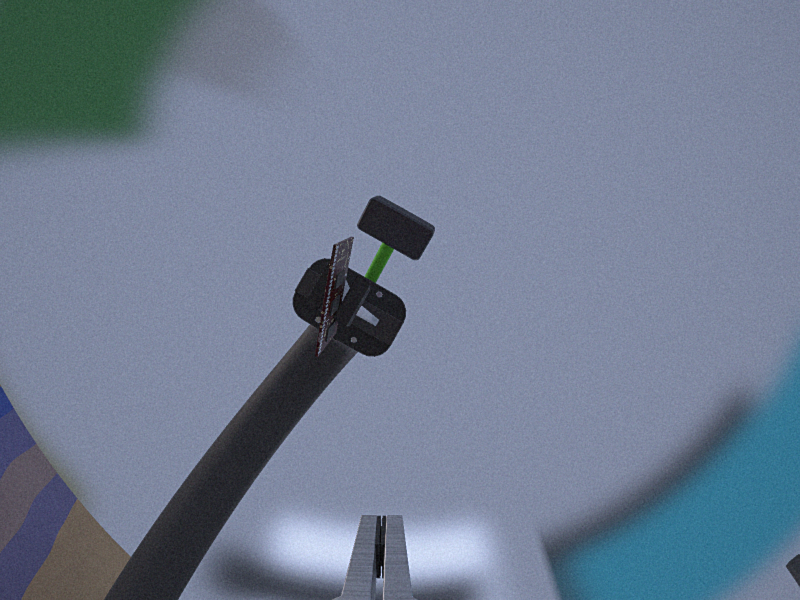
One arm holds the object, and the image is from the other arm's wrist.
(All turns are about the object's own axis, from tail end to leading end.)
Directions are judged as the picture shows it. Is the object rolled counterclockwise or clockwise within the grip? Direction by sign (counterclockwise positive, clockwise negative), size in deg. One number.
+17
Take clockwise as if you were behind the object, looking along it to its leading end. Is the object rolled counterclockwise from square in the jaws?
no
